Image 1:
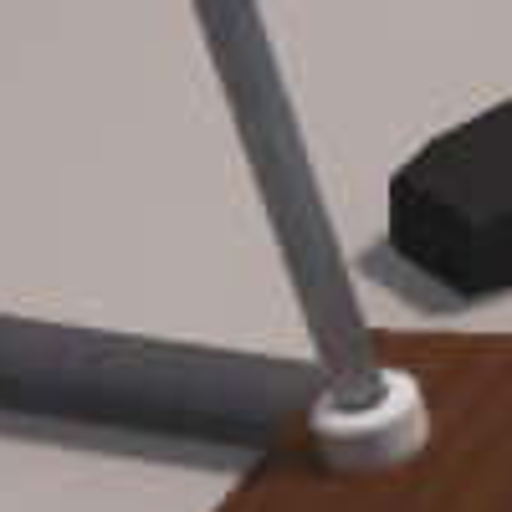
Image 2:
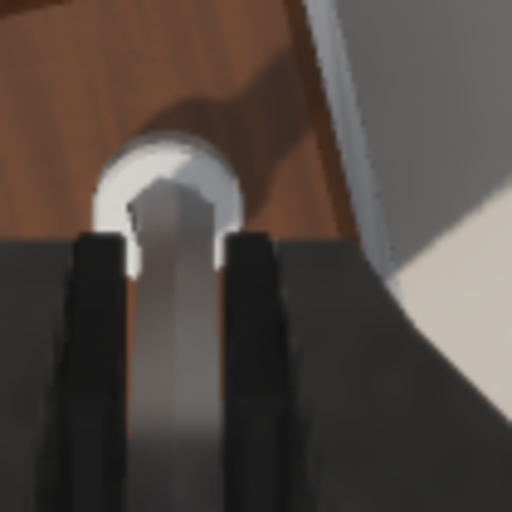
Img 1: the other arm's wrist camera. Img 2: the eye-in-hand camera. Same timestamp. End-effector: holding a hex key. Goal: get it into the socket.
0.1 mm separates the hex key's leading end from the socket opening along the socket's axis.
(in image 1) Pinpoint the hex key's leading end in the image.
(359, 392)
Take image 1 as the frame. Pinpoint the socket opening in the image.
(362, 397)
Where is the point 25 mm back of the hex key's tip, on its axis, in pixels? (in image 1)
(251, 83)
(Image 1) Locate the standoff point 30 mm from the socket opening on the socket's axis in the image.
(231, 21)
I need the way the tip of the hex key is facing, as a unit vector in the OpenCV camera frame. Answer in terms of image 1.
[0.29, 0.84, 0.46]
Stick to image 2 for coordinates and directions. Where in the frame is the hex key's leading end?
(177, 222)
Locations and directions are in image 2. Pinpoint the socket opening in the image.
(167, 216)
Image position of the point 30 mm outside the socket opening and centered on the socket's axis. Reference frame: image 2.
(164, 360)
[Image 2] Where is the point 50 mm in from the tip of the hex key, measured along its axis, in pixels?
(174, 500)
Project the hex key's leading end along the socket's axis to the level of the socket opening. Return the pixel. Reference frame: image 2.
(177, 222)
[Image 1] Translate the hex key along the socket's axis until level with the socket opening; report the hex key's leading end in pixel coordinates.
(359, 393)
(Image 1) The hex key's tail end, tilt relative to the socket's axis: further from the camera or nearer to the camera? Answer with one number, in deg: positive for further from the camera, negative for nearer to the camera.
0
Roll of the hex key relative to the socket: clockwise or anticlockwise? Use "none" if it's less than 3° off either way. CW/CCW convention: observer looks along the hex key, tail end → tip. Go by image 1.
clockwise
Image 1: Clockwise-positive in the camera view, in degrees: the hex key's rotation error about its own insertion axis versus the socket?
14°
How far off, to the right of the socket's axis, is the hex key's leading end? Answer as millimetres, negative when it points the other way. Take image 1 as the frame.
-0.1
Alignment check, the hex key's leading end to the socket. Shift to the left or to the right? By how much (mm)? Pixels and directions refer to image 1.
right, 0.1 mm
